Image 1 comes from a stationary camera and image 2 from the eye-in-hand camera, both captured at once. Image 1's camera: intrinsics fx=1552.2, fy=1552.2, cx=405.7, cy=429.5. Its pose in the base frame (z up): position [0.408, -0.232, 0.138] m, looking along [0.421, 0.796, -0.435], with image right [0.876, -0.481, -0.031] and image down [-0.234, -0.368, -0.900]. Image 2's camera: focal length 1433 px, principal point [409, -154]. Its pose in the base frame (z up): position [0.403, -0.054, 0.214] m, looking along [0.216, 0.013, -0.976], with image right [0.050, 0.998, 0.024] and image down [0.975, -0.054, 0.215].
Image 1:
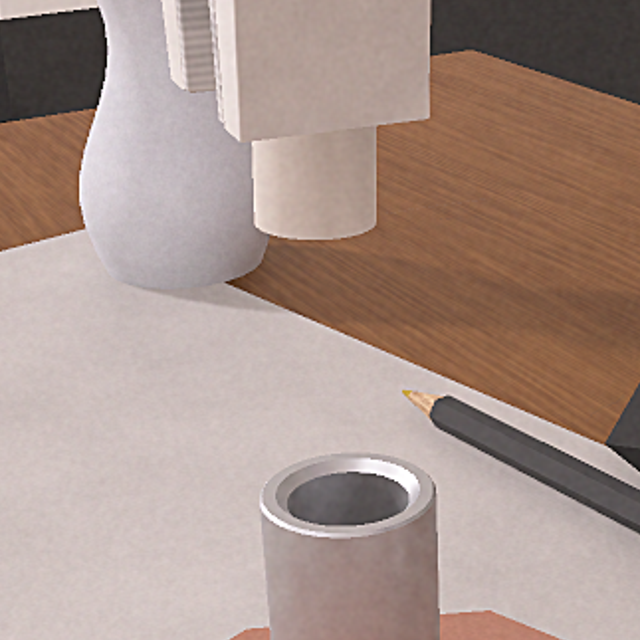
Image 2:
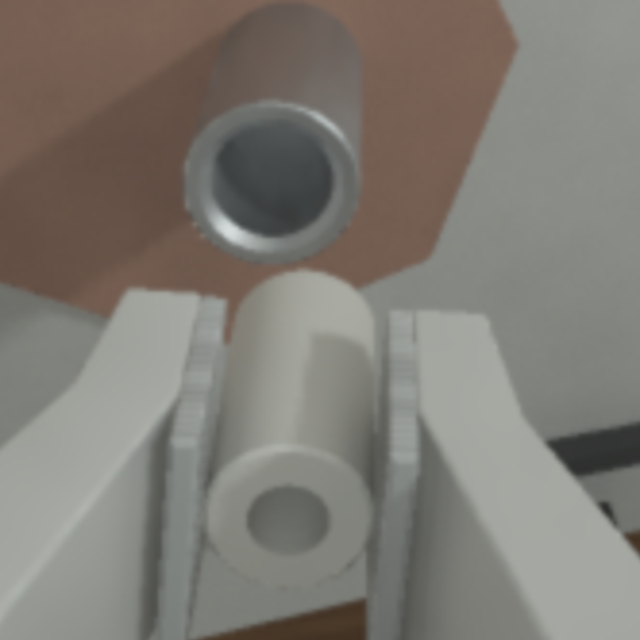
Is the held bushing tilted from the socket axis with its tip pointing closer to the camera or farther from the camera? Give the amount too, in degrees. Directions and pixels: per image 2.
3 degrees closer

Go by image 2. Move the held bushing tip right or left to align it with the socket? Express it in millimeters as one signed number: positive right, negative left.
-6
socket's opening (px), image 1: [347, 490]
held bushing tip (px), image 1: [315, 221]
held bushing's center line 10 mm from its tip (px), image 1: [314, 141]
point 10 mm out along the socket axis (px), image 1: [343, 421]
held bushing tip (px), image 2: [304, 333]
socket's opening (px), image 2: [271, 186]
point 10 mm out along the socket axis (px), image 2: [265, 222]
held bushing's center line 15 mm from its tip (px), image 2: [296, 426]
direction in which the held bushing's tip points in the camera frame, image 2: [-0.02, -0.26, 0.96]
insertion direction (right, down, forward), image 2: [-0.02, -0.22, 0.98]
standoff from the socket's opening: 35 mm
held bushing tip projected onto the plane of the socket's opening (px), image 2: [316, 186]
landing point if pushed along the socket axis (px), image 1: [330, 472]

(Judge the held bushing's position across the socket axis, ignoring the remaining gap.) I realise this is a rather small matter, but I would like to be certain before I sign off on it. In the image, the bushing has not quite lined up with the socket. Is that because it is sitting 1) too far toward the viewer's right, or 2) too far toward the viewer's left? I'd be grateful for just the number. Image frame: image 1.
2

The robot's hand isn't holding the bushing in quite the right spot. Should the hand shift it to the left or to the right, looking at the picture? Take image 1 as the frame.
It should shift it to the right.
